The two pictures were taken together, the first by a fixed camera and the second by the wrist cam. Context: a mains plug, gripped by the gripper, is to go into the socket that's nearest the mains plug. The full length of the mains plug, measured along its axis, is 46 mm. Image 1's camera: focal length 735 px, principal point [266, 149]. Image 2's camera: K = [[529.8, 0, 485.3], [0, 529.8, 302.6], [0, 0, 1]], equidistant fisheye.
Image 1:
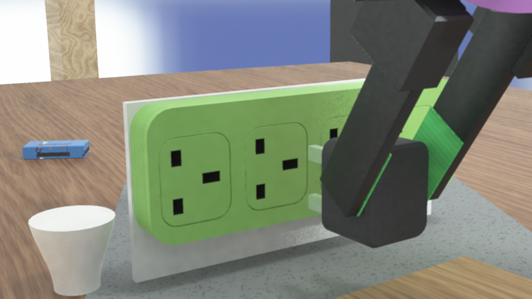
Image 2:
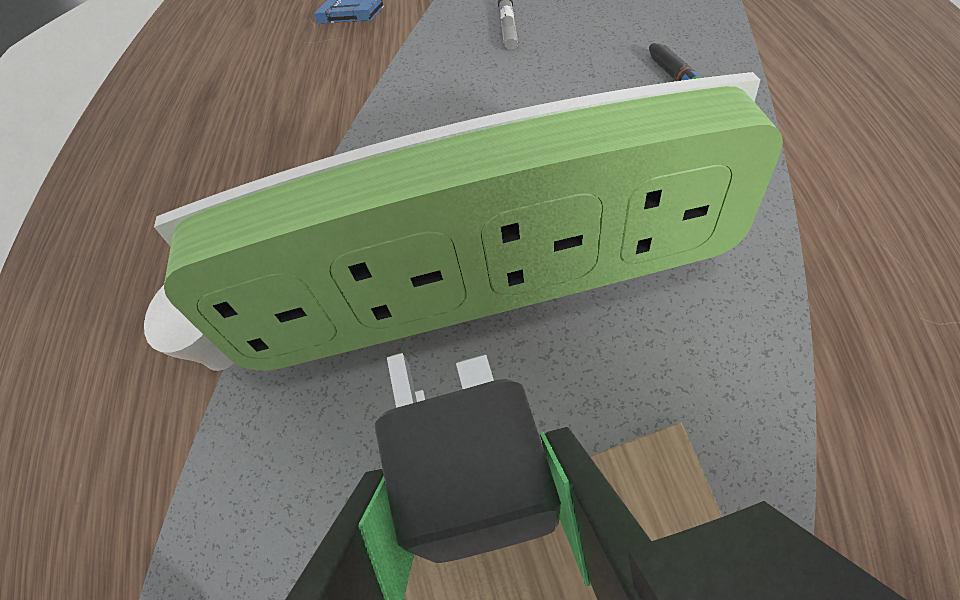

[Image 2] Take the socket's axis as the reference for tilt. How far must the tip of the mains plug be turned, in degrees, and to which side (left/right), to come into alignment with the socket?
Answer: 2 degrees, right
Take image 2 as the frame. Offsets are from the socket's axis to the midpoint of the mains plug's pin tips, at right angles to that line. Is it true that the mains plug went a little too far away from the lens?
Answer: No
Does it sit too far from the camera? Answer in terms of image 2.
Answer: No.
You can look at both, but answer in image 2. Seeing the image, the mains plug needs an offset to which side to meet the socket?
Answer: The left
